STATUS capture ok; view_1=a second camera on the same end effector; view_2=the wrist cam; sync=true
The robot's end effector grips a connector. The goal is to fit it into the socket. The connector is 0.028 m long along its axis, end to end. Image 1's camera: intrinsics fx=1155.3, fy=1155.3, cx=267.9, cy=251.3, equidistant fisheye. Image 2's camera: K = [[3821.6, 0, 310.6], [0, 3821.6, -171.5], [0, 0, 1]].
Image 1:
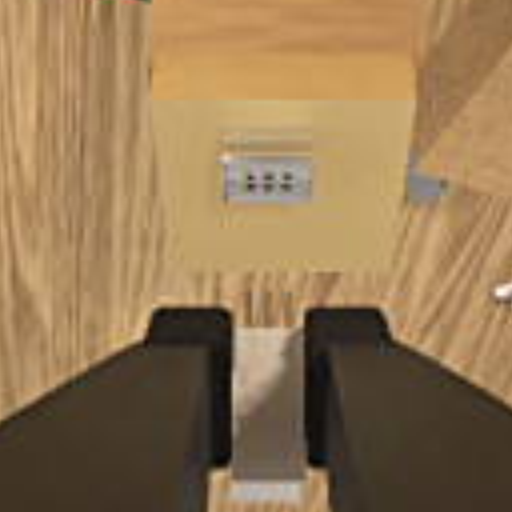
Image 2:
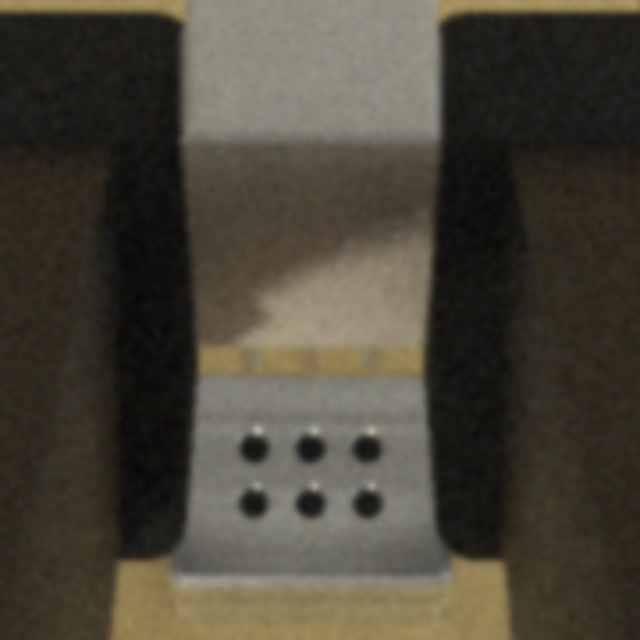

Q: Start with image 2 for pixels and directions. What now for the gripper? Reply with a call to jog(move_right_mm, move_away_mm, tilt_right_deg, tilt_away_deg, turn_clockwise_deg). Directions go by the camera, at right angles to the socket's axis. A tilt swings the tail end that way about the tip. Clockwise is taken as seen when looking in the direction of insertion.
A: jog(0.1, -0.1, 0, 0, 0)
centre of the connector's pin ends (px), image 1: (268, 297)
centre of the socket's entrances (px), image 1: (268, 182)
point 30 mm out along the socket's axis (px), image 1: (266, 369)
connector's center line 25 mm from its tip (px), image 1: (268, 473)
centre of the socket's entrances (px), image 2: (310, 474)
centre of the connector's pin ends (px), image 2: (311, 328)
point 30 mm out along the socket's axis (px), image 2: (315, 235)
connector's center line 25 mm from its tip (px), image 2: (311, 84)
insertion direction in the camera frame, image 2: [-0.01, 0.45, 0.89]
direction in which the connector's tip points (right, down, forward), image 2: [0.00, 0.45, 0.89]
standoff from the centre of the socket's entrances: 19.2 mm
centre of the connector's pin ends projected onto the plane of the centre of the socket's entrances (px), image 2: (308, 472)
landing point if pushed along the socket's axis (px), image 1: (269, 183)
